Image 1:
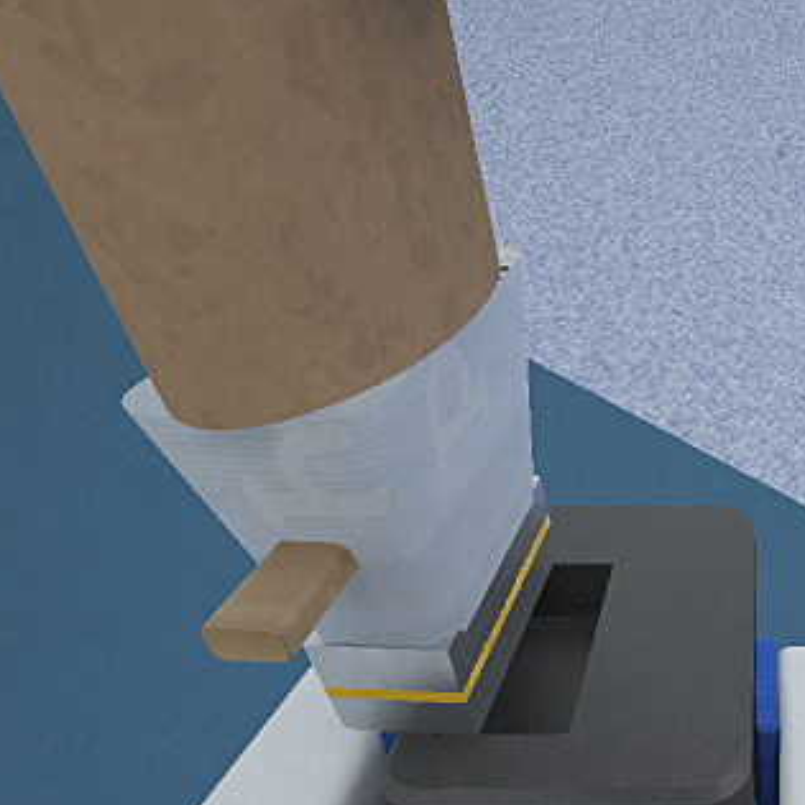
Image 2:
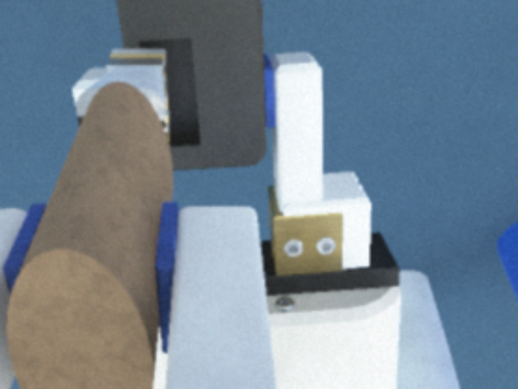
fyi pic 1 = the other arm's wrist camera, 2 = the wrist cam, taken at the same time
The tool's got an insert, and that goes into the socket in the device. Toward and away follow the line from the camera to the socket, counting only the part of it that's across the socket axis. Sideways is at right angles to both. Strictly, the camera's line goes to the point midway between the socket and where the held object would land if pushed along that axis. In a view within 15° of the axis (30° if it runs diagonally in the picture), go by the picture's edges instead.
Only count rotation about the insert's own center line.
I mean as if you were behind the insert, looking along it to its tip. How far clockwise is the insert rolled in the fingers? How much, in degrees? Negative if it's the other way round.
0
